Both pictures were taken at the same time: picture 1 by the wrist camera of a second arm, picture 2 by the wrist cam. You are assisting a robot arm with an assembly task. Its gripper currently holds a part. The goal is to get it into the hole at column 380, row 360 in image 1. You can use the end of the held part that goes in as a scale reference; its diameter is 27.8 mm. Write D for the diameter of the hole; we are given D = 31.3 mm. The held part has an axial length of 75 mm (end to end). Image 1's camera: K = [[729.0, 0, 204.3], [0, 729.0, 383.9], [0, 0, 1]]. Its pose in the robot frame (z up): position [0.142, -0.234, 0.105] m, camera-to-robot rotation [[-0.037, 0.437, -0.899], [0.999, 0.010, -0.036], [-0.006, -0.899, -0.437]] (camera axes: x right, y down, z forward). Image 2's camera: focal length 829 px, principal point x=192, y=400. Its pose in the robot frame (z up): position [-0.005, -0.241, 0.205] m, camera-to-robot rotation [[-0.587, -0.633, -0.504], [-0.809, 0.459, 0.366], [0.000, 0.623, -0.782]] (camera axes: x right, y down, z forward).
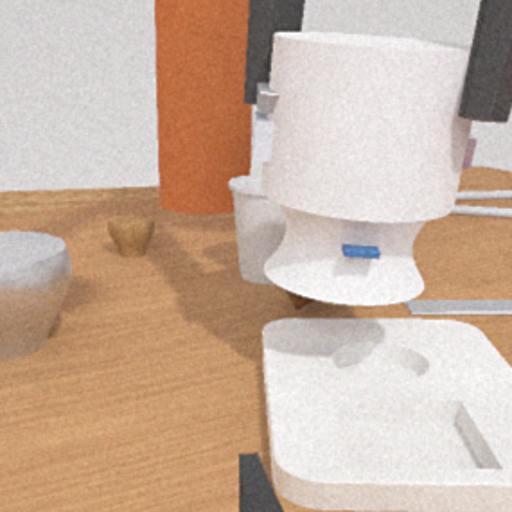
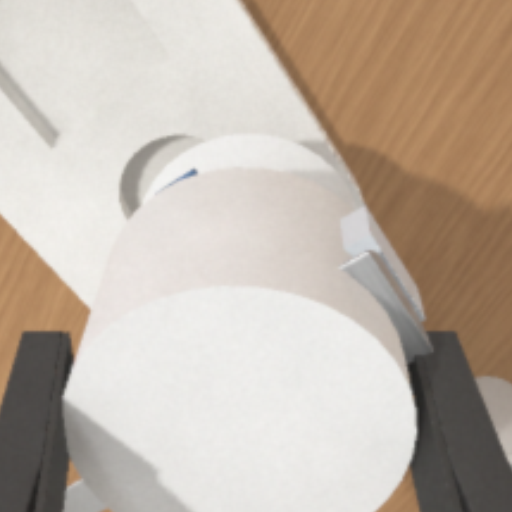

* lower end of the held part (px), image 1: x=339, y=295
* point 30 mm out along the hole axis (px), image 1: x=389, y=271
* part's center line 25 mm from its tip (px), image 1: x=351, y=220
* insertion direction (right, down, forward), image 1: [0.01, 0.90, 0.44]
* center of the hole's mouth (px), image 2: x=180, y=195
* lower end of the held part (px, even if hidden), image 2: x=248, y=228
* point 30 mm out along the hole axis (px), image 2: x=178, y=252
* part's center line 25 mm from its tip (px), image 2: x=245, y=282
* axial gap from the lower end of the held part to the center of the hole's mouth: 19.0 mm
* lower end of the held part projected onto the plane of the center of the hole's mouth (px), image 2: x=244, y=194
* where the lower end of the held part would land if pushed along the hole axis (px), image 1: x=335, y=348
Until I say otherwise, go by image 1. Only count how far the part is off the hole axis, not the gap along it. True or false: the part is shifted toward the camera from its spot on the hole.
False
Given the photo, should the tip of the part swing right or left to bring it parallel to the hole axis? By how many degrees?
4° right
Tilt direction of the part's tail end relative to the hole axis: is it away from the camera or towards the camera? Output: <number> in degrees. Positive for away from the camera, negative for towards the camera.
-2
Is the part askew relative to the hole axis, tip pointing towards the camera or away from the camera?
away
